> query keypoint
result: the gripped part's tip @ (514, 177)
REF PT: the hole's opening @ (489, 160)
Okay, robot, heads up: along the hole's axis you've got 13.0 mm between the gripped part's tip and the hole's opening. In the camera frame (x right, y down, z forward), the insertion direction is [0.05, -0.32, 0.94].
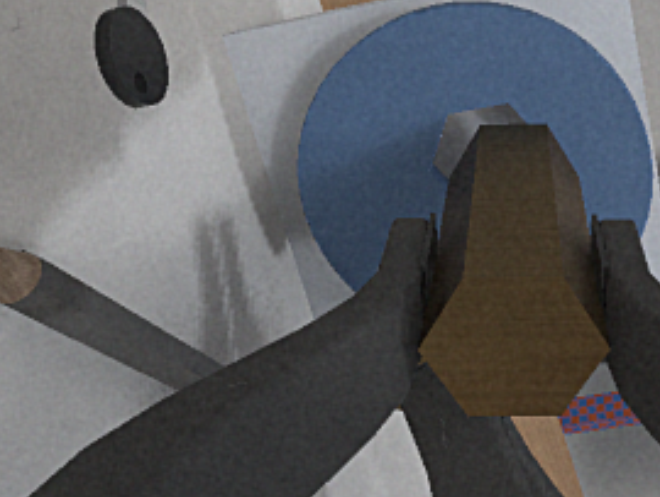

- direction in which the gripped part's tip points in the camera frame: [0.00, -0.39, 0.92]
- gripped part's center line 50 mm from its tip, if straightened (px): (497, 294)
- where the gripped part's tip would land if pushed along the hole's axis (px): (517, 156)
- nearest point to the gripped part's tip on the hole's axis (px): (484, 180)
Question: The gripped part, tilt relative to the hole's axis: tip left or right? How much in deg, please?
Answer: left, 3.5°
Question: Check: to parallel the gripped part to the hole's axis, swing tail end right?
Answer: no
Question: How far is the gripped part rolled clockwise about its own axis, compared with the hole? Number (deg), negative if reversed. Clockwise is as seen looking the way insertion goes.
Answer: 11.4
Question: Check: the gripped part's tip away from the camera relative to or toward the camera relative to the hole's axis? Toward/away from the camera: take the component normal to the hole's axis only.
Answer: toward
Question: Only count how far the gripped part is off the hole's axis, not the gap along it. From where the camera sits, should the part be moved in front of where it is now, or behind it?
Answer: behind
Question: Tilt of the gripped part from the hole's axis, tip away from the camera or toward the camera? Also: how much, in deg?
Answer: toward, 3.3°
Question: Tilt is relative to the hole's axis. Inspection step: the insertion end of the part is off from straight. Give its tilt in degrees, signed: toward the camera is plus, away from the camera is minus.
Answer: 3.3°
